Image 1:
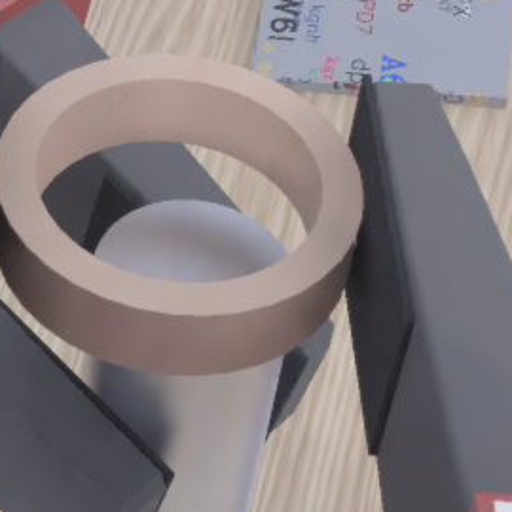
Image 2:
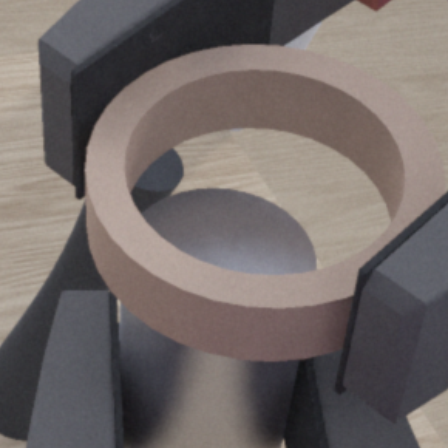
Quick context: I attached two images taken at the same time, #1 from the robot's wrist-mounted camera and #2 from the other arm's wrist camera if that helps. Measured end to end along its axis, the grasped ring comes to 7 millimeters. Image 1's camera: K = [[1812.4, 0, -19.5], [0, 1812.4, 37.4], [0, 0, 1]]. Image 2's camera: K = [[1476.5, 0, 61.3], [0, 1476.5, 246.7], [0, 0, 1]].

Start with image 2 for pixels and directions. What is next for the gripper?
Shift the grasped ring 3 mm left. Then guide it straight on.
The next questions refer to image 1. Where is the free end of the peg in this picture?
(194, 275)
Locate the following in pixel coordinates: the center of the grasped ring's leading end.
(169, 237)
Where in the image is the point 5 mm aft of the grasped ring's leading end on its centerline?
(175, 193)
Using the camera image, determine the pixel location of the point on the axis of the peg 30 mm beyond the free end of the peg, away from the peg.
(238, 6)
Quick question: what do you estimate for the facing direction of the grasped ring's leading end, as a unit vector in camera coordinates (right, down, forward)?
[-0.03, 0.76, 0.65]
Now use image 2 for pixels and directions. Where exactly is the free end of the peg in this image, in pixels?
(219, 258)
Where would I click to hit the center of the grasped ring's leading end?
(257, 223)
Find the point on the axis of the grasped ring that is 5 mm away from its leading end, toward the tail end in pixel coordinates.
(261, 184)
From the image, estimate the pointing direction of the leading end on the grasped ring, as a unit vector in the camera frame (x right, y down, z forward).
[0.03, 0.64, 0.77]
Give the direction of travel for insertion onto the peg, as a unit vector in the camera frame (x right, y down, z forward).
[0.00, 0.66, 0.75]
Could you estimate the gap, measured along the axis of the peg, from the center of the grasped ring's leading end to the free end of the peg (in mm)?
6
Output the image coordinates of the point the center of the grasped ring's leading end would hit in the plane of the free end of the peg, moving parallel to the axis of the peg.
(250, 268)
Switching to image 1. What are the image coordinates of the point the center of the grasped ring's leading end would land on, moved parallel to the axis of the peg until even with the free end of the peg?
(162, 284)
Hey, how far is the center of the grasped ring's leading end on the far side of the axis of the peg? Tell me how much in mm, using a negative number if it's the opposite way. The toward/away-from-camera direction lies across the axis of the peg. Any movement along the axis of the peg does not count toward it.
-1
